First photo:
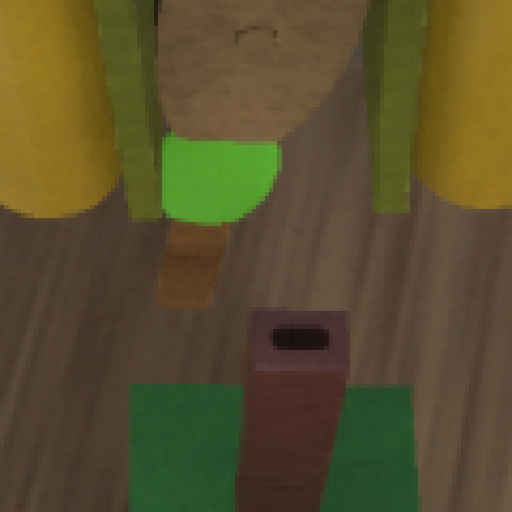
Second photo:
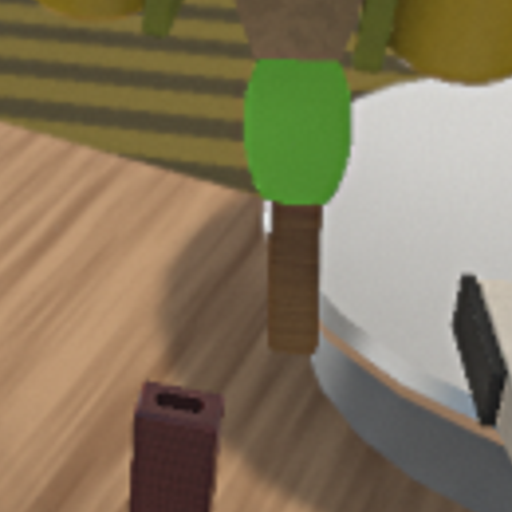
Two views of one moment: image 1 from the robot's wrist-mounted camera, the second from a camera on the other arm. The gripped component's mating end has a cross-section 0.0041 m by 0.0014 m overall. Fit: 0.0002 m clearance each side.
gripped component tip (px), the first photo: (182, 299)
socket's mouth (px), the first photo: (300, 338)
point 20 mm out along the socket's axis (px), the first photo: (316, 226)
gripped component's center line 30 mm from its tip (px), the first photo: (231, 102)
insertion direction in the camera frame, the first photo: [0.04, 0.56, 0.83]
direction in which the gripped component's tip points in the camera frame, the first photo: [-0.05, 0.56, 0.83]
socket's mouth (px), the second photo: (179, 402)
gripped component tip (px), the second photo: (292, 348)
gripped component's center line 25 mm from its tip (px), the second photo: (298, 81)
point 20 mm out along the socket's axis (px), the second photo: (194, 216)
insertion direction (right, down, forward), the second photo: [0.02, 0.83, 0.55]
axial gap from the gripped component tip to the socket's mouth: 8.0 mm
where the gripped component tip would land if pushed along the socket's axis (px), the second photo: (282, 419)
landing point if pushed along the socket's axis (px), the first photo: (182, 341)
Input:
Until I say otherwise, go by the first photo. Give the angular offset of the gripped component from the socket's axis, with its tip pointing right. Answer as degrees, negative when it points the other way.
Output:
-5
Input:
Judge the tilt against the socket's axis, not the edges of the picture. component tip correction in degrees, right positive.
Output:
5
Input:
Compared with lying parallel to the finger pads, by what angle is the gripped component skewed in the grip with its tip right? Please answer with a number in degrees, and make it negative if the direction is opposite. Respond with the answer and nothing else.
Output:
-8
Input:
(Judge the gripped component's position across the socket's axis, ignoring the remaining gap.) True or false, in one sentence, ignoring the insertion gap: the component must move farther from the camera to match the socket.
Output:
True, it must move farther from the camera.
